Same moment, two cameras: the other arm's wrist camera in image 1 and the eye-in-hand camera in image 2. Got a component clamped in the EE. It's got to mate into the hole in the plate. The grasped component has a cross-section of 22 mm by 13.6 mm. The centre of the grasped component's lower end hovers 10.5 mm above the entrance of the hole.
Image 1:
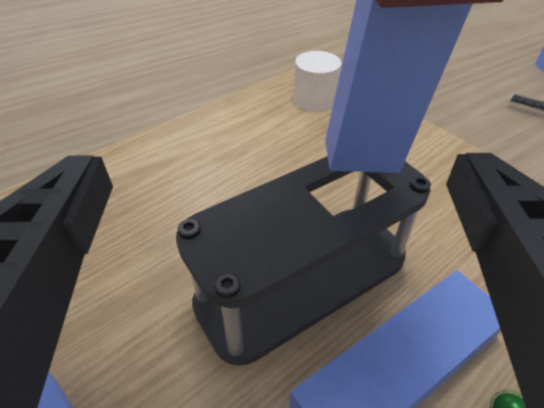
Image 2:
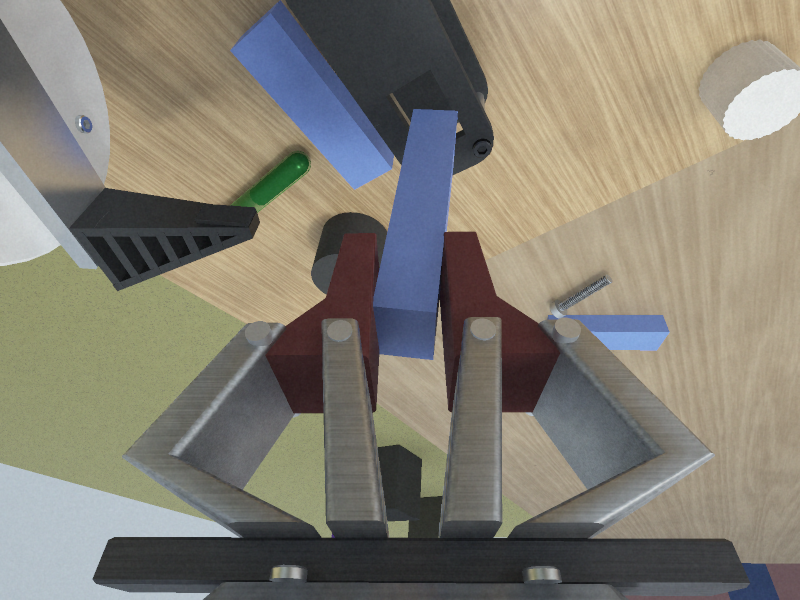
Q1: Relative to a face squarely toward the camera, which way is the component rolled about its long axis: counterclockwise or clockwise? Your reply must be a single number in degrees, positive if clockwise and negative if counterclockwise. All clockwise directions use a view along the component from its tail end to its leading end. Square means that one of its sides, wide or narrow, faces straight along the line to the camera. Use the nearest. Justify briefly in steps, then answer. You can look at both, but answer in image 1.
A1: Across its leading end, its midline runs from (327,155) to (395,157)
Square to the camera, that would run from (328,146) to (395,166)
So it's rolled about 22° counterclockwise
Answer: -22
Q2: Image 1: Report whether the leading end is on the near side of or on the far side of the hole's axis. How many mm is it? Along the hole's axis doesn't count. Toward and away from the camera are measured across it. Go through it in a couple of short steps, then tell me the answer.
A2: Image 1: leading end at (361,156), hole at (349,186)
Image 2: leading end at (434,141), hole at (427,116)
Let g be the gap along the axis, d the offset away from image 1's camera, and s the offset to the right in image 1
s ≈ 2.0 mm
In image 1 it looks 10.1 mm out along the axis: 0.74 g + 0.68 d - 0.01 s = 10.1
In image 2 it looks 3.0 mm across the axis (right is positive): 0.97 d - 0.25 s = 3.0
Solving: g = 10.4 mm, d = 3.6 mm
Answer: Far side, 3.6 mm
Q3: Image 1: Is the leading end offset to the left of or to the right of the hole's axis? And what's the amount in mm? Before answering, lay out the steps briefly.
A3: Leading end at (361,156), hole at (349,186)
Gap along the axis ≈ 10.5 mm
Pushed straight in, it lands at (356,180)
Its miss has a component of 6.1 px right
Scale that way ≈ 3.05 px/mm
Offset = 6.1 / 3.05 = 2.0 mm
Answer: Right, 2.0 mm
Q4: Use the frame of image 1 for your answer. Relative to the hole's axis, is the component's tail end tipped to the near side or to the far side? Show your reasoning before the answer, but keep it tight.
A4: Leading end at (361,156)
30 mm back along its center line: (388,73)
If it were straight, that would be at (378,69)
The difference has a component of 2.4 px to the near side
At about 1.82 px/mm, that's 2.4 / 1.82 = 1.3 mm
Its tail end leans asin(1.3 / 30) = 2° that way, so its leading end points to the far side
Answer: Near side
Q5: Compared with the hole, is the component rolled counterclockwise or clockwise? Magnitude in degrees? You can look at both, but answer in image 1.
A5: Clockwise, 31°
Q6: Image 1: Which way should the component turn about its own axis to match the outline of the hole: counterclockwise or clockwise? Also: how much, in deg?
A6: Counterclockwise, 31°
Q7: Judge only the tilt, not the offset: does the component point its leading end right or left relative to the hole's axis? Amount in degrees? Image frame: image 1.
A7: Left, 5°
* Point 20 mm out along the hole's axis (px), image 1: (358,137)
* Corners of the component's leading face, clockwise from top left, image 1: (324,141), (390,143), (400,172), (330,170)
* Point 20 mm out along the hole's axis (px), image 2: (424,149)
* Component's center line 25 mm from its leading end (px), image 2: (426,193)
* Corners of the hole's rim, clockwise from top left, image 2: (385,96), (430,69), (465,134), (424,155)
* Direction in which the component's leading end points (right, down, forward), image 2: [0.14, -0.82, 0.56]
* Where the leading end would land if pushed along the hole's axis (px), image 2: (435,124)
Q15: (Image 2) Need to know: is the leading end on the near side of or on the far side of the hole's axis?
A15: Far side
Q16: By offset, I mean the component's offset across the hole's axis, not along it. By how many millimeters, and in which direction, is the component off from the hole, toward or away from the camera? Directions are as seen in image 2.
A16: 2.9 mm away from the camera
